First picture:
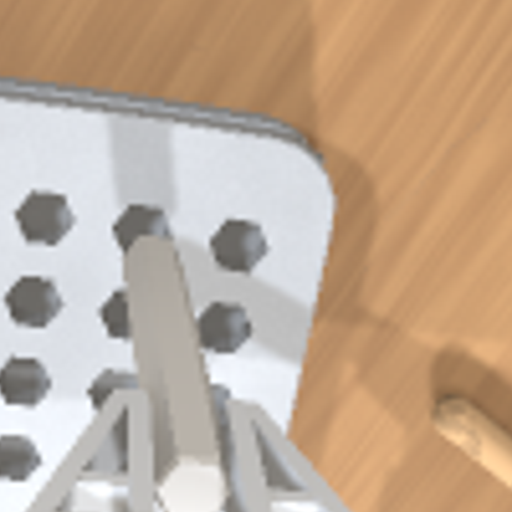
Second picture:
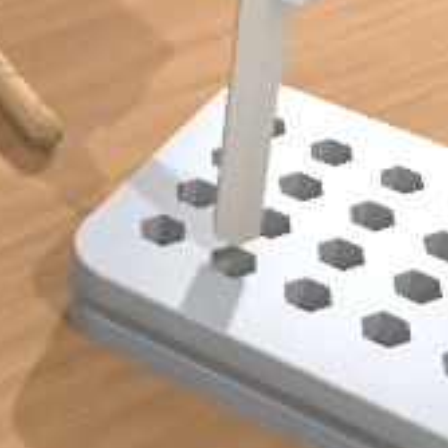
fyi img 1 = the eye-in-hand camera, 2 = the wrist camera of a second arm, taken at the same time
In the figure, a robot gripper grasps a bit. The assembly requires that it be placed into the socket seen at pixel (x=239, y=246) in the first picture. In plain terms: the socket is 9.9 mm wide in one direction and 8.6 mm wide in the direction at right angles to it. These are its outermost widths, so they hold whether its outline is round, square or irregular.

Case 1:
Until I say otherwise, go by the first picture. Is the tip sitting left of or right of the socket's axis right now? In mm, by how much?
left, 14.0 mm
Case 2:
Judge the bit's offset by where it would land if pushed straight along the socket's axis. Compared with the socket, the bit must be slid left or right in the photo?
Right
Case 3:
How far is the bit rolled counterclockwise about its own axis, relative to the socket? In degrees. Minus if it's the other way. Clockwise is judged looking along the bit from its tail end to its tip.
2.0
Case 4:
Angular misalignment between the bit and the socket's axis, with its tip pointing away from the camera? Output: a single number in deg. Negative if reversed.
-3.9
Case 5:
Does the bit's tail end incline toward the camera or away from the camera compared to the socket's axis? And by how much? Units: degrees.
away, 3.9 degrees
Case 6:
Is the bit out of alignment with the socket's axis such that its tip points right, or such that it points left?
left
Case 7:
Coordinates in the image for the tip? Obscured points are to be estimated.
(151, 259)
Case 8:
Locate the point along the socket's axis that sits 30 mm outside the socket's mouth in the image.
(257, 311)
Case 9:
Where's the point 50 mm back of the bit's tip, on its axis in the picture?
(179, 410)
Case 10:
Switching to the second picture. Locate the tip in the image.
(235, 232)
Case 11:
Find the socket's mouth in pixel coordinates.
(162, 230)
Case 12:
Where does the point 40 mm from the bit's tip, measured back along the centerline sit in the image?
(258, 47)
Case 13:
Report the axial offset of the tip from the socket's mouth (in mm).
4.2 mm
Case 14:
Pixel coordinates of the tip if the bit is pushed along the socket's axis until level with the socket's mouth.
(232, 249)
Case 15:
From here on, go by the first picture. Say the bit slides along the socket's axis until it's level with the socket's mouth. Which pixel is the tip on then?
(150, 251)
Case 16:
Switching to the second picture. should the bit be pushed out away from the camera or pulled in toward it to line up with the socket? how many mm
pushed out away from the camera, 2.9 mm
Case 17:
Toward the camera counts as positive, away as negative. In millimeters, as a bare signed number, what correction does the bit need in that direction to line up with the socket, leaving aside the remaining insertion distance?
-2.9
